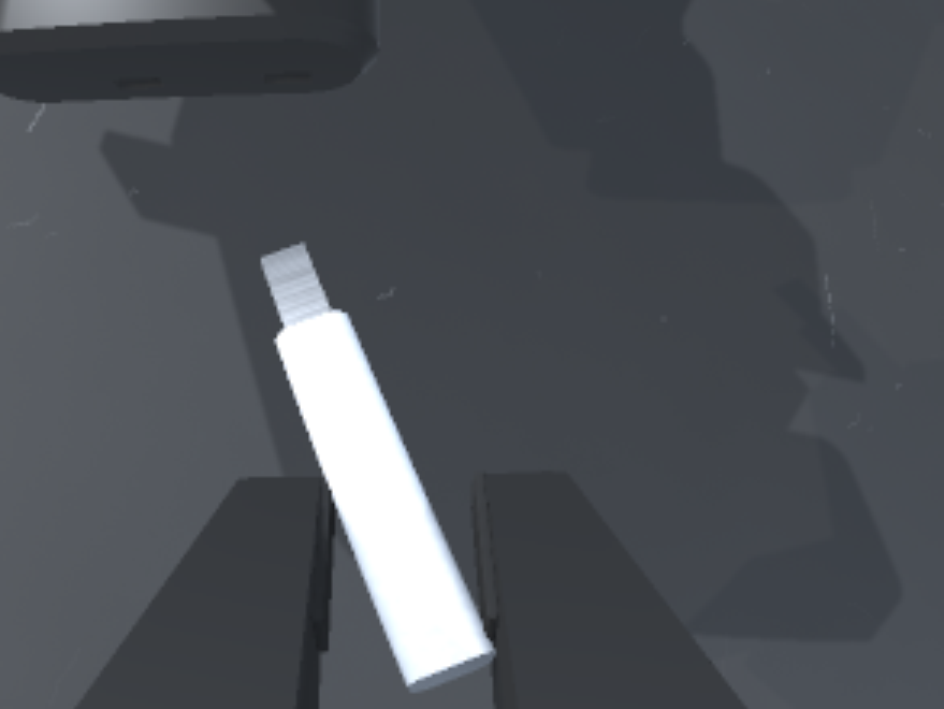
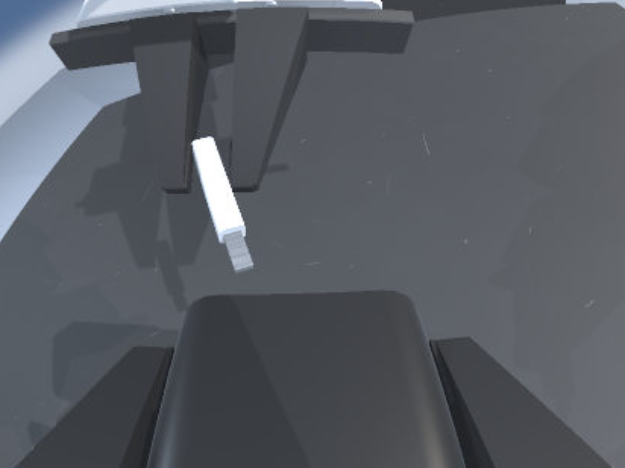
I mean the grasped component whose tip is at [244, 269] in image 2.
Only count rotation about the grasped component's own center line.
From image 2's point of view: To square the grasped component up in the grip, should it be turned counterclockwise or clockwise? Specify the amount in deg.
5 degrees counterclockwise
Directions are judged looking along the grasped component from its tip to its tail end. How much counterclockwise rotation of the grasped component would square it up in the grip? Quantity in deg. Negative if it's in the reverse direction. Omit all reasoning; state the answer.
5
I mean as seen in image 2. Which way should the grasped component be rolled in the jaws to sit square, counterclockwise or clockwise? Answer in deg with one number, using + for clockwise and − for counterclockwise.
-5
